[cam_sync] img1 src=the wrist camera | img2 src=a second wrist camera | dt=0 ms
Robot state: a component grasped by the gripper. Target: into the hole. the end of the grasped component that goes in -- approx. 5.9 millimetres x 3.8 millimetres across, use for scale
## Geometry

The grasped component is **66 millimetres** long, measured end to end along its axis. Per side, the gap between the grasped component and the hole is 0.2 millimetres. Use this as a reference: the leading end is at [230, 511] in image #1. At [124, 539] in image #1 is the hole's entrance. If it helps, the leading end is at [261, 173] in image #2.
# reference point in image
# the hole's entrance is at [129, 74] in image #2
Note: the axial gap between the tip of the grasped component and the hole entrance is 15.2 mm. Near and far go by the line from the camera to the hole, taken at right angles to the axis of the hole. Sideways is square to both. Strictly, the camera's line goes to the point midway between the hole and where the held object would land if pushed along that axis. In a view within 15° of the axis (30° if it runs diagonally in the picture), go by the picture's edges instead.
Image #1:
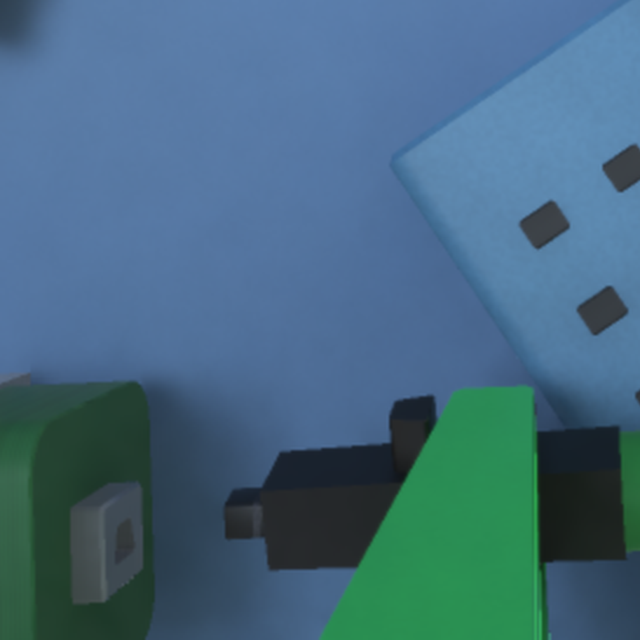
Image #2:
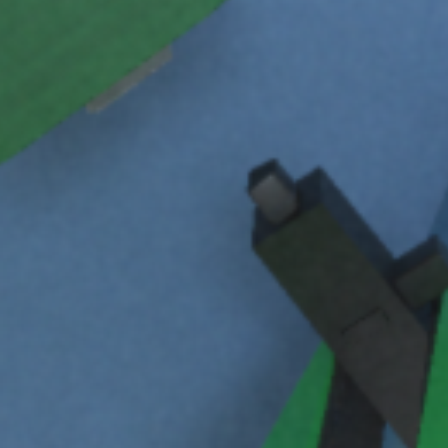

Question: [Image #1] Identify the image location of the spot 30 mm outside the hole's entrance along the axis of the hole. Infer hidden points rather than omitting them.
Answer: [383, 528]
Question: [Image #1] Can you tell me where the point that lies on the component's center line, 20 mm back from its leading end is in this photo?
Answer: [414, 502]
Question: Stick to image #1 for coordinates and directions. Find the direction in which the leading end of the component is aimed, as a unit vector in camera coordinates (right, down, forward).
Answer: [-1.00, 0.06, 0.01]
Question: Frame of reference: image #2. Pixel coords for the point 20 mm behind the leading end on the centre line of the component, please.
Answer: [364, 303]
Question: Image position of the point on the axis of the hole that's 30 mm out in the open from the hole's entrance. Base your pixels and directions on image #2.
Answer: [284, 269]
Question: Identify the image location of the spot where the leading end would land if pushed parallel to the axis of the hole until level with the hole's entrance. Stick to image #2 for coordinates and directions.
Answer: [177, 65]
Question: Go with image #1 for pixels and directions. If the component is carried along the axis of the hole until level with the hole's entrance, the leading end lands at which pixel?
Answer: [90, 517]
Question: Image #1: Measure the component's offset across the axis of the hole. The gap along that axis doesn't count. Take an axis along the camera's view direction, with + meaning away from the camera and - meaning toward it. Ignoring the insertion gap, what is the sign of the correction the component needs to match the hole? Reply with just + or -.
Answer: +
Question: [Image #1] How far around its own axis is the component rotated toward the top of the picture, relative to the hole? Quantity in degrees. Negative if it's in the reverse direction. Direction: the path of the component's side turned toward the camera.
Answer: -14
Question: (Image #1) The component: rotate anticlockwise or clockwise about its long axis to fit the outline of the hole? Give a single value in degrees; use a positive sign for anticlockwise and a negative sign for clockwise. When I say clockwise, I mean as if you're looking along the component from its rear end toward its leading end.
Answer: -14
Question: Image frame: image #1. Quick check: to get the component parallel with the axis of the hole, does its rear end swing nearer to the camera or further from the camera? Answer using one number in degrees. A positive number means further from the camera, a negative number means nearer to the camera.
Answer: 0
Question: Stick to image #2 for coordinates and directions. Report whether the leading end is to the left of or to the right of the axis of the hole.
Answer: right
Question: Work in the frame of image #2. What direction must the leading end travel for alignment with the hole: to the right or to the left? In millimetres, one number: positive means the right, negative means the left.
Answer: -4.5
